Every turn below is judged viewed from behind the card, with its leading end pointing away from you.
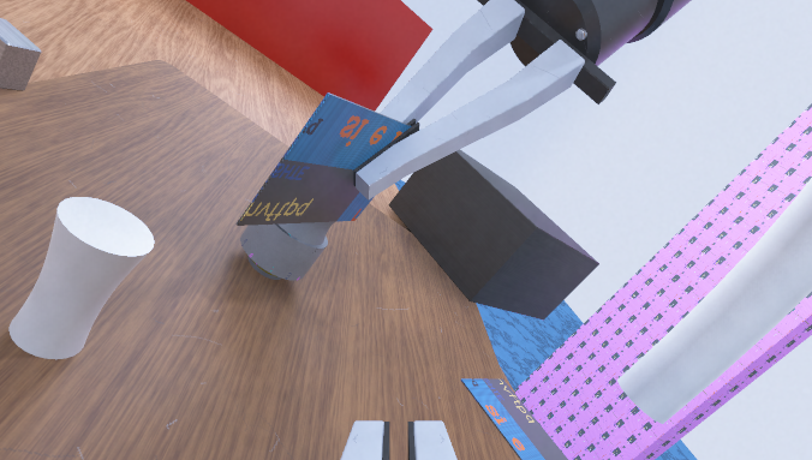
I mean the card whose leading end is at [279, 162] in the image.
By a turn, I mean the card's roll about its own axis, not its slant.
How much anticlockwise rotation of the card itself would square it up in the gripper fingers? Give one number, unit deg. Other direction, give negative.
0
